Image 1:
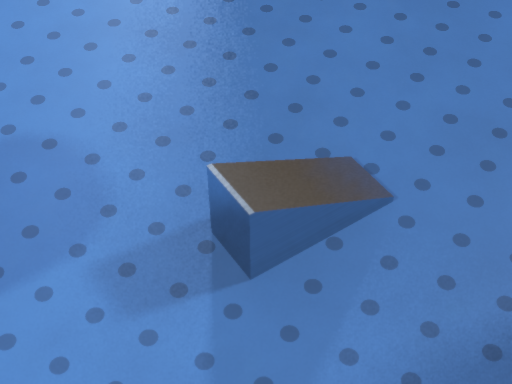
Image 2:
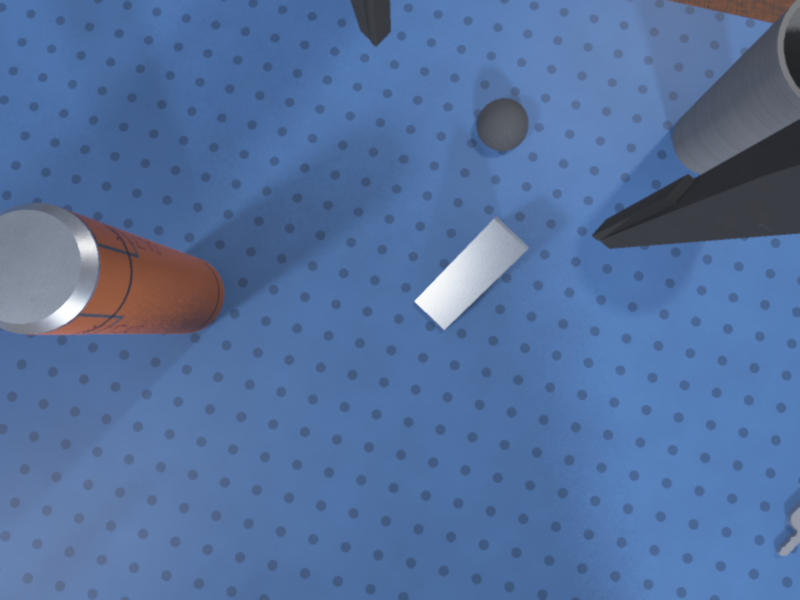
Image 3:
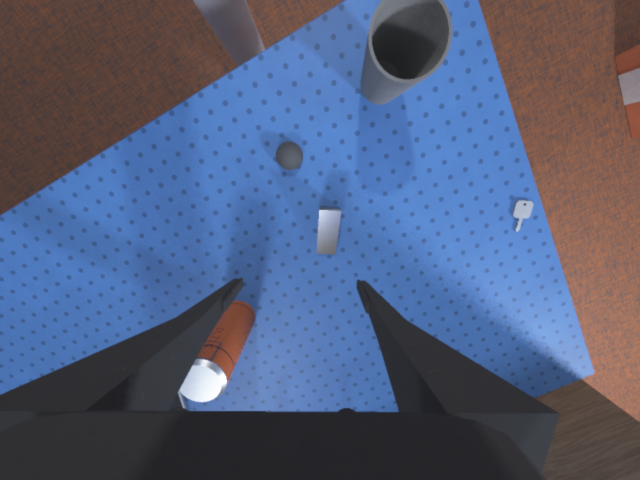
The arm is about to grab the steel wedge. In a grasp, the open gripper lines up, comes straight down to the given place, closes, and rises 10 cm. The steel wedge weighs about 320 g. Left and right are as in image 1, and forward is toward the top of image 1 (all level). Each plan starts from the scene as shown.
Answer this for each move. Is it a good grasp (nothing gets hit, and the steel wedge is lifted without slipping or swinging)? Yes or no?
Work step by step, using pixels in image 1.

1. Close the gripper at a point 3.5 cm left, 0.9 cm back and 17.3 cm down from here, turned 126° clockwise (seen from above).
Open fingertips: [150, 253] and [366, 252]
Their height above the table: 1.5 cm
Way in: clear.
The fingers overlap it by 2.3 cm from their tips.
They meet a corner or a slope.
That's too steep for friction to hold.
Answer: No

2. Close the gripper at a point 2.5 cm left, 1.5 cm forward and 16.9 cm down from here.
Open fingertips: [226, 139] and [351, 264]
Their height above the table: 1.8 cm
Way in: clear.
The fingers overlap it by 1.0 cm from their tips.
Width at the pads: 2.7 cm
Once gripped, the pads press on it head-on.
Weight: about 320 g
Center of mass: [284, 205], 0.0 cm horizontally from the middle of where it's gripped
The pads can hold that.
Answer: Yes
